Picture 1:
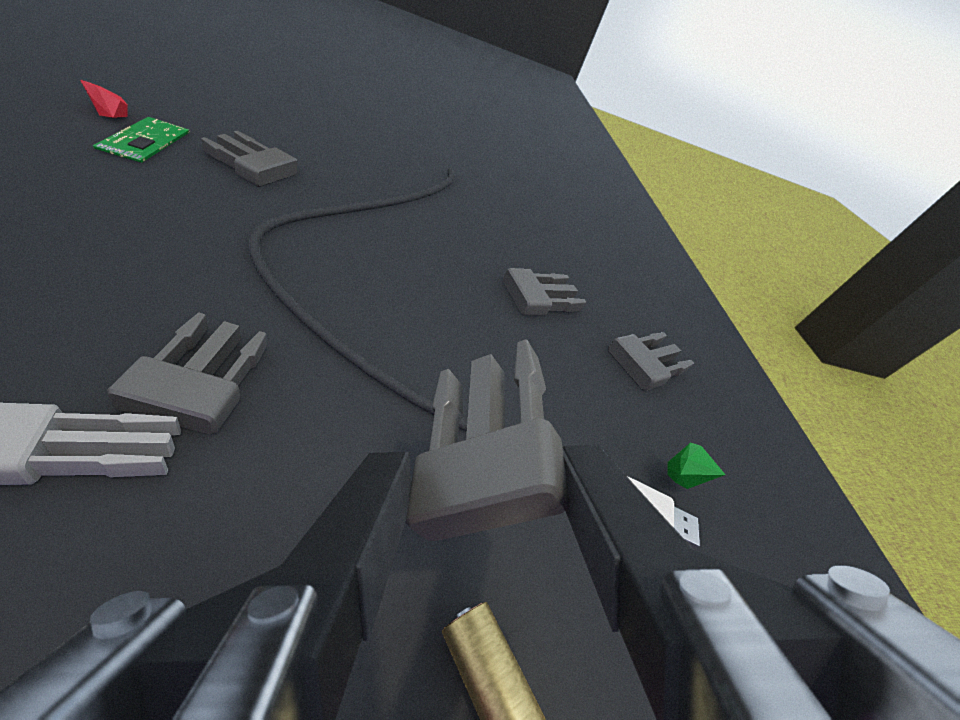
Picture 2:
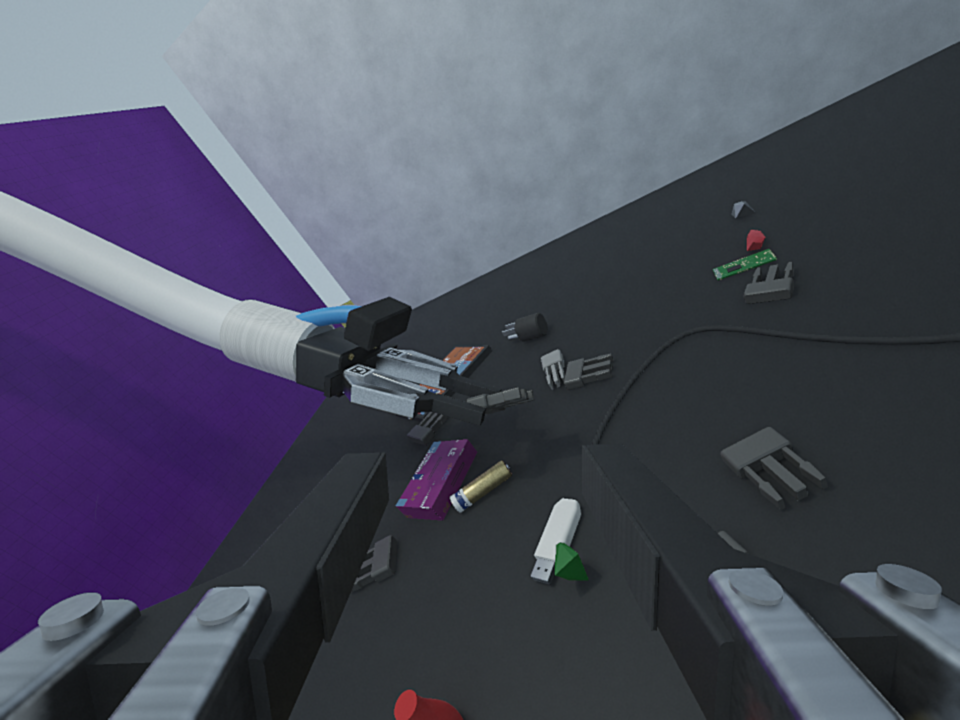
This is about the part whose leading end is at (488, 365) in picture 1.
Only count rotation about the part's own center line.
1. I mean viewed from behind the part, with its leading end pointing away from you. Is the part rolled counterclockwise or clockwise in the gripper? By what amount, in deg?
Counterclockwise, 27 degrees
